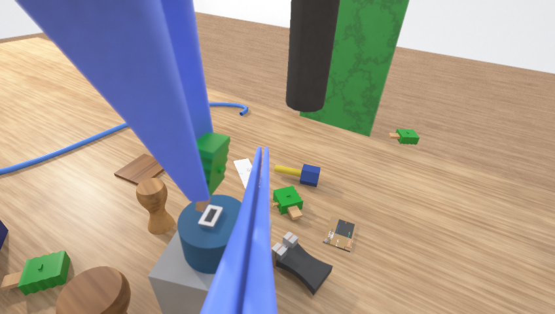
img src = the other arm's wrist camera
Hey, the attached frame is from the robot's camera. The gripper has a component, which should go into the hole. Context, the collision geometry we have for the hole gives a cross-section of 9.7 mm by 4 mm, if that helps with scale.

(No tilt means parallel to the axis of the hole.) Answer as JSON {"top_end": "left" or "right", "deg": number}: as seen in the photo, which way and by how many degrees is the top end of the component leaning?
{"top_end": "right", "deg": 12}
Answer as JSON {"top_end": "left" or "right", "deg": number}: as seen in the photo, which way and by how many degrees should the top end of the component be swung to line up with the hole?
{"top_end": "left", "deg": 12}
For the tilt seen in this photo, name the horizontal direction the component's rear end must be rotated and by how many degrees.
Left, 12°
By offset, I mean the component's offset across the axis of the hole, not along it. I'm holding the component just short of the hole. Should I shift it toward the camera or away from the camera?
I should shift it away from the camera.
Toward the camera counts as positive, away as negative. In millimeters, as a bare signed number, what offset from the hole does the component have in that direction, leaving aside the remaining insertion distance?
6.9
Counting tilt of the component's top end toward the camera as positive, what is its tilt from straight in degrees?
-7°
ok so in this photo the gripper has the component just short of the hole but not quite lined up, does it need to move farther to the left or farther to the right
farther to the right
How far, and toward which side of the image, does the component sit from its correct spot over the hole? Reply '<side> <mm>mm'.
left 3.3mm
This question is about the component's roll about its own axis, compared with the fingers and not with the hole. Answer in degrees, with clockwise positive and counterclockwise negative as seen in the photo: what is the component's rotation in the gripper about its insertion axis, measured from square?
+17°
